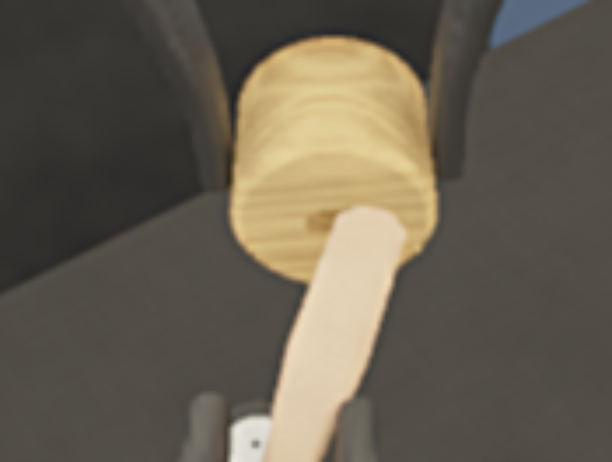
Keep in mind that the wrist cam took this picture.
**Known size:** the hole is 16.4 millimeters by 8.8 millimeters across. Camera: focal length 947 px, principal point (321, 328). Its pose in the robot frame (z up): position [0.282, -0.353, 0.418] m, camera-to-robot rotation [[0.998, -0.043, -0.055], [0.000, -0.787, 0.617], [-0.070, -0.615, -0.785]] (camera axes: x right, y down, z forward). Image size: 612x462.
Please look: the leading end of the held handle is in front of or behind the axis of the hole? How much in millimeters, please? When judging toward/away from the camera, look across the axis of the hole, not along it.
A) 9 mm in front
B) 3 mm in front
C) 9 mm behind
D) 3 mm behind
A
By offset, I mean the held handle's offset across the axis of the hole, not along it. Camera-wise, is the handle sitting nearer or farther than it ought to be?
nearer
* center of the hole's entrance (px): (341, 222)
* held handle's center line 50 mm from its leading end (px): (313, 395)
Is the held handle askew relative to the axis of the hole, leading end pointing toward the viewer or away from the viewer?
away
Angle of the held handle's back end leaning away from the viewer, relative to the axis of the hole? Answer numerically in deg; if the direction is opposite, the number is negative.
-3.9
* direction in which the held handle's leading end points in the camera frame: [0.26, -0.73, 0.63]
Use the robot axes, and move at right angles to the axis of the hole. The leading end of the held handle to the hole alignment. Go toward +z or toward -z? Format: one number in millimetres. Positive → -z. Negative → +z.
9
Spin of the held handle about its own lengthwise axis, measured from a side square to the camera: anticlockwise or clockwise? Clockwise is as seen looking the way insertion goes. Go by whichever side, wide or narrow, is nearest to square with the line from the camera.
anticlockwise
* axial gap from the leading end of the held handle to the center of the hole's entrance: 7 mm
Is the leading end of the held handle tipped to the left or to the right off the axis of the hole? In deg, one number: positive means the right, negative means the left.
15.0
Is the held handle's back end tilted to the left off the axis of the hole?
yes
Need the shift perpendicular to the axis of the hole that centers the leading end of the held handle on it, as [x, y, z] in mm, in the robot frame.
[-7.6, 0.1, -9.3]
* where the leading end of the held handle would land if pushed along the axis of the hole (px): (373, 191)
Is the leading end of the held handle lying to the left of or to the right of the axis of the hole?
right
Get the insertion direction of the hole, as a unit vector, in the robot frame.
[0.00, 1.00, 0.01]
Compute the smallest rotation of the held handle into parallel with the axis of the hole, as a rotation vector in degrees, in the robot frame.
[4, 0, 15]
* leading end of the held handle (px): (374, 216)
